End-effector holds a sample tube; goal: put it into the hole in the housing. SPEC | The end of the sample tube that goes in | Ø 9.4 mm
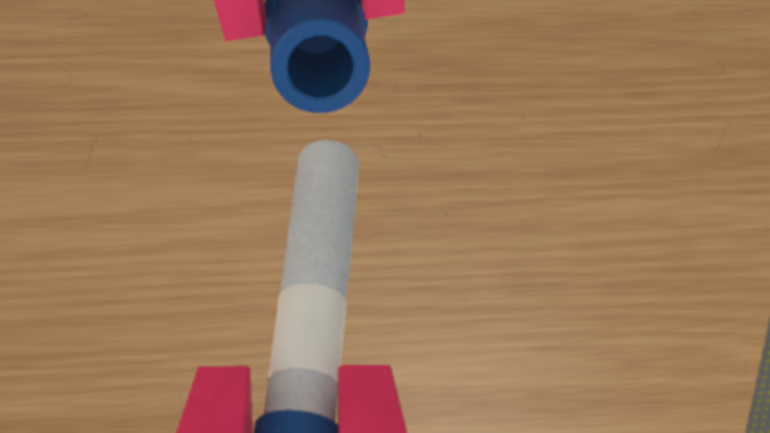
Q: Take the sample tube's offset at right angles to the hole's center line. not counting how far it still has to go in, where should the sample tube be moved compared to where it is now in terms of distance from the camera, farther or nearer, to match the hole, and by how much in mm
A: nearer, 7.5 mm
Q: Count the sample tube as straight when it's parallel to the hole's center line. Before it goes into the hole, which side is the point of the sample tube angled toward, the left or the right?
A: It's angled toward the right.
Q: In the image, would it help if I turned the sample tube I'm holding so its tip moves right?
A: No
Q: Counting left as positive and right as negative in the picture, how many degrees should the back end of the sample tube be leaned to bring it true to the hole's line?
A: -10.1°
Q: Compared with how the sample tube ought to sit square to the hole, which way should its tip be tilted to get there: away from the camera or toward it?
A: Away from the camera
